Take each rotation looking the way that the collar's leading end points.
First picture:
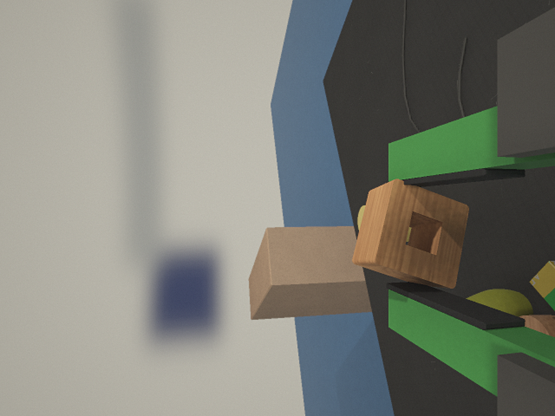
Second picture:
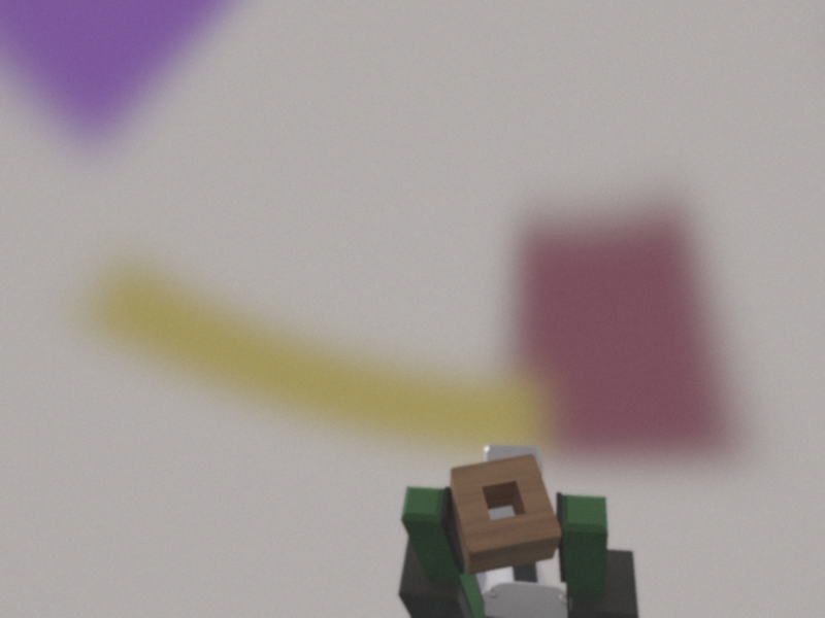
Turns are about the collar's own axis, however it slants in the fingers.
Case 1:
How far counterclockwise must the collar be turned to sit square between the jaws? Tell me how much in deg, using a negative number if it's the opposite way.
19
